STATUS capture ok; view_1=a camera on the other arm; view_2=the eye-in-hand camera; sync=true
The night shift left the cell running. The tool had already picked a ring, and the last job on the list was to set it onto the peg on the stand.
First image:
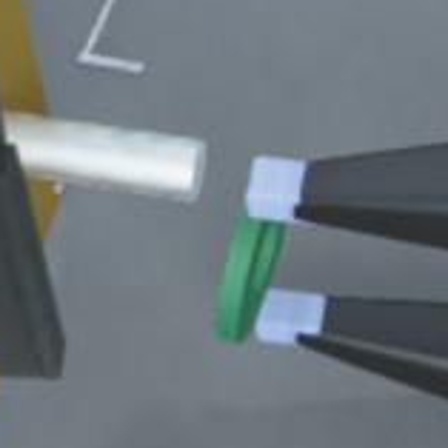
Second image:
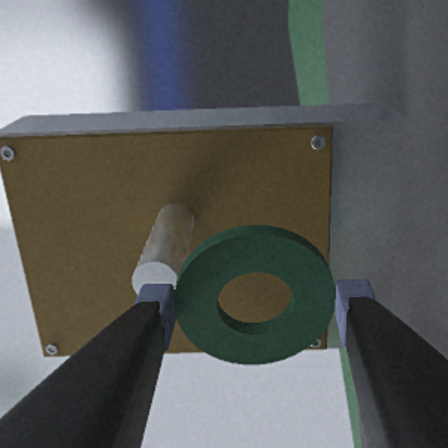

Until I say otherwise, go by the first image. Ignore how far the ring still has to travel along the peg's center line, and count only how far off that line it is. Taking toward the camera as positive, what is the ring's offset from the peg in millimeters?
-26.1 mm

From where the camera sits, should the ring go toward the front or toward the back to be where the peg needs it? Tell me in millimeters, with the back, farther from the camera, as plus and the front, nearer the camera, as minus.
-26.1 mm

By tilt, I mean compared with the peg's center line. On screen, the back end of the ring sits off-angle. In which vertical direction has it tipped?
Down

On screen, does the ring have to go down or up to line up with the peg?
Up

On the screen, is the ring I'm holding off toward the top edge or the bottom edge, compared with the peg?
bottom

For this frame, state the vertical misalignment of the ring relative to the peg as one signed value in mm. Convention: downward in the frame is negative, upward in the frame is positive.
-17.9 mm
